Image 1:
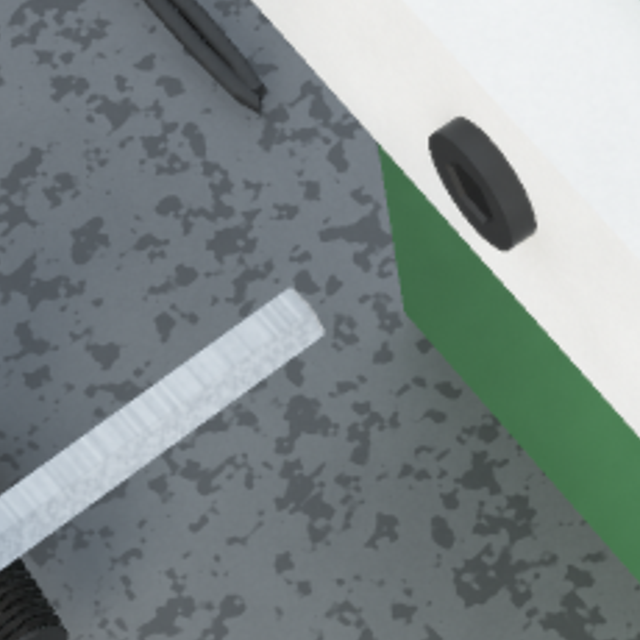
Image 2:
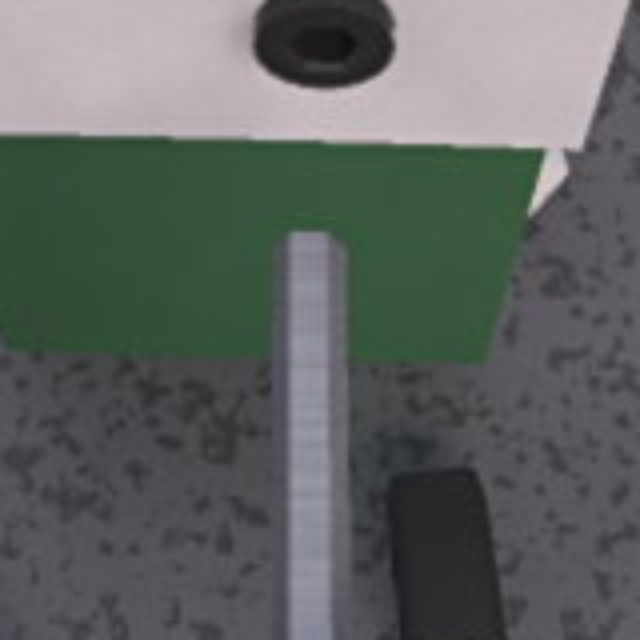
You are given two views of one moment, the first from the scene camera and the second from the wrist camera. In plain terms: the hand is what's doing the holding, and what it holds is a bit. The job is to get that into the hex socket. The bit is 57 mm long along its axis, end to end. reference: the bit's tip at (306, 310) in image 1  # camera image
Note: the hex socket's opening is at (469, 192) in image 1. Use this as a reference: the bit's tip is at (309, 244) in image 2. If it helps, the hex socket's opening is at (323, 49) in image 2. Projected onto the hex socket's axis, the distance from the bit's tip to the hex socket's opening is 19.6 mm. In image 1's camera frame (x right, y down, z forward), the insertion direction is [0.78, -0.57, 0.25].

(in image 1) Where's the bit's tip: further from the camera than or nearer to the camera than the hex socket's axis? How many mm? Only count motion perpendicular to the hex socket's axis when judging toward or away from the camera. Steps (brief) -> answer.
Image 1: tip at (306, 310), hex socket at (469, 192)
Image 2: tip at (309, 244), hex socket at (323, 49)
Let g be the gap along the axis, d the offset away from image 1's camera, and s the offset downward in image 1
s ≈ 0.8 mm
In image 1 it looks 19.7 mm out along the axis: 0.96 g + 0.28 d = 19.7
In image 2 it looks -0.8 mm across the axis (right is positive): -0.48 d + 0.88 s = -0.8
Solving: g = 19.6 mm, d = 3.1 mm
So: 3.1 mm further
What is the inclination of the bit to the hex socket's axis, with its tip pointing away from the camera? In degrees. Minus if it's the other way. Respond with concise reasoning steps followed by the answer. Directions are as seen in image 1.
Tip at (306, 310)
30 mm back along its center line: (58, 490)
If it were straight, that would be at (52, 480)
The difference has a component of 0.7 px further from the camera
At about 1.31 px/mm, that's 0.7 / 1.31 = 0.5 mm
Its back end leans asin(0.5 / 30) = 1° that way, so its tip points nearer to the camera
So: -1
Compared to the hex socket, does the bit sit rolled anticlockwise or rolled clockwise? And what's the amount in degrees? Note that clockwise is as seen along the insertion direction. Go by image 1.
2 deg anticlockwise
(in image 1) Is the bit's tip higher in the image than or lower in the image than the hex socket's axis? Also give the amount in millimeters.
0.8 mm lower
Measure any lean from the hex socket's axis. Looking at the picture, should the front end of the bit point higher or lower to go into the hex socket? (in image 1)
lower
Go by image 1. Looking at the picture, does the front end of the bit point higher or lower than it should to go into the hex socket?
higher
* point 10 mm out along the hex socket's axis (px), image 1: (388, 247)
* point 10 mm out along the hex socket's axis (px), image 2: (321, 136)
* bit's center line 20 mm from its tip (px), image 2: (310, 453)
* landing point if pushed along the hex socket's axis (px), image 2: (314, 67)
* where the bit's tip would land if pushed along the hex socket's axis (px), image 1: (466, 203)
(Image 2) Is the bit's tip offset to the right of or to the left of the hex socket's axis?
left
